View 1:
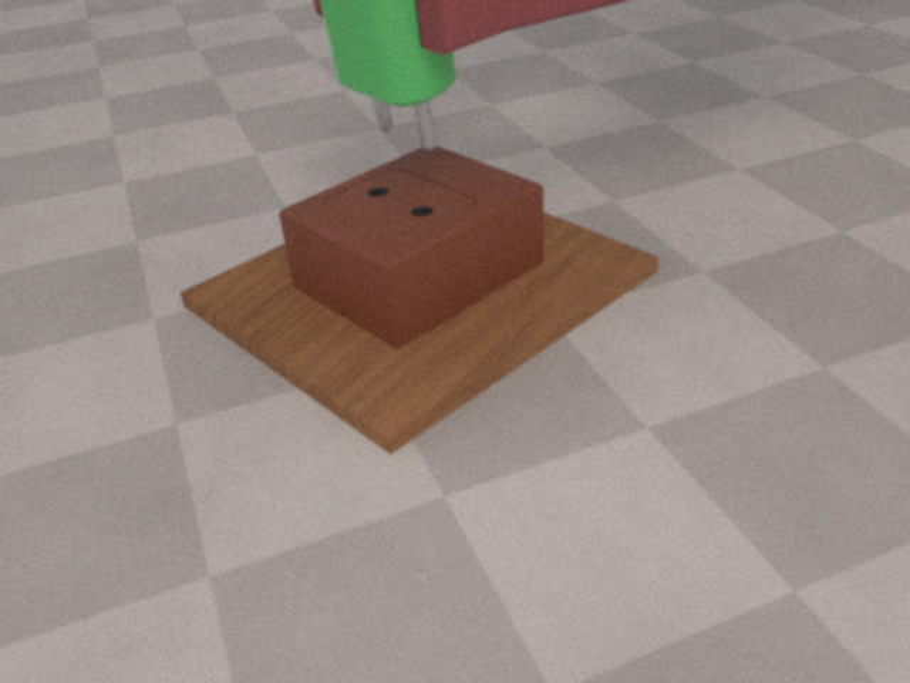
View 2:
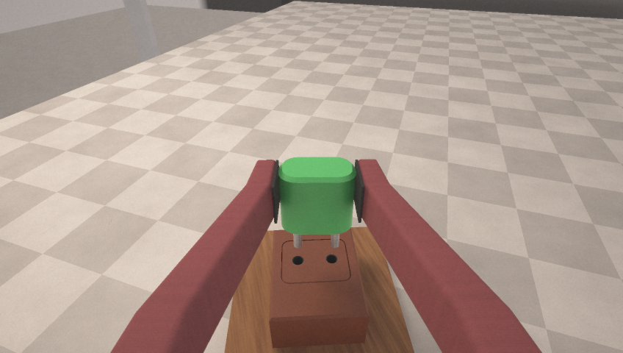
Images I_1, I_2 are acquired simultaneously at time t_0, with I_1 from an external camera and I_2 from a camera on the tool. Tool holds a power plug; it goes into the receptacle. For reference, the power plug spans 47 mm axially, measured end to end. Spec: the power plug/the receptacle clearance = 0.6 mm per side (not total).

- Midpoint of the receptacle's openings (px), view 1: [399, 201]
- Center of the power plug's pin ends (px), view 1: [407, 137]
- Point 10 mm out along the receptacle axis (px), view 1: [396, 168]
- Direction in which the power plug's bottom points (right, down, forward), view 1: [0.13, 0.76, 0.64]
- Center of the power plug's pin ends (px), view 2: [316, 245]
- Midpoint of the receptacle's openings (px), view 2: [314, 259]
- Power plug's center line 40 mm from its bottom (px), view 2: [316, 179]
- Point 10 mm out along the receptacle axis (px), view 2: [315, 247]
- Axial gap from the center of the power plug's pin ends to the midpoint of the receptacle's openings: 17.4 mm
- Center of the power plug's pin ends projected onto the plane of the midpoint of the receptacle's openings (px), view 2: [316, 267]
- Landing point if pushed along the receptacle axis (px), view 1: [412, 194]

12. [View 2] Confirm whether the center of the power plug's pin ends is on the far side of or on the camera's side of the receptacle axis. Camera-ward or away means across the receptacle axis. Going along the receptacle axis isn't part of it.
Camera's side

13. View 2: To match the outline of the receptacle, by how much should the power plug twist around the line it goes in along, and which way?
Anticlockwise, 3°.

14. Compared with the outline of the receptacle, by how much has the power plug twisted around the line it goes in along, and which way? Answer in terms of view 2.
Clockwise, 3°.

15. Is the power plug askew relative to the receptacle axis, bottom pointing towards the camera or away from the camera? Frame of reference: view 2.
Towards
